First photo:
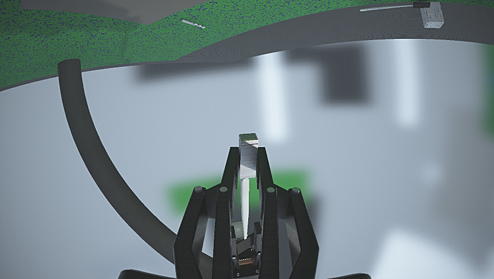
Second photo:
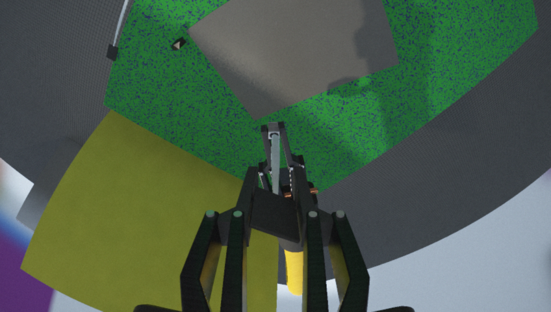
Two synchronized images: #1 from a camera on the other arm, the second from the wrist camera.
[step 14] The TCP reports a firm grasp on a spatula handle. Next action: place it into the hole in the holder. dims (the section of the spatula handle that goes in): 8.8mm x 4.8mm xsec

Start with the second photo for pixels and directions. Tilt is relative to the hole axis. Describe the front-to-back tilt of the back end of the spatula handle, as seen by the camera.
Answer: Leaning toward the camera

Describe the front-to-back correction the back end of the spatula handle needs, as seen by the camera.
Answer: Leaning away from the camera

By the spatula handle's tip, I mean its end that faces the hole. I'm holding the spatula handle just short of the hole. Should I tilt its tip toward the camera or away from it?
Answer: Toward the camera.

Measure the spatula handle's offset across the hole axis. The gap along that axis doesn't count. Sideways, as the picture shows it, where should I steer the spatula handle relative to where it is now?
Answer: Further left

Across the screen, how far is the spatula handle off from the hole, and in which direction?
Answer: 1.6 mm to the right

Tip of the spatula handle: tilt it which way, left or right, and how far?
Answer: 2° to the left
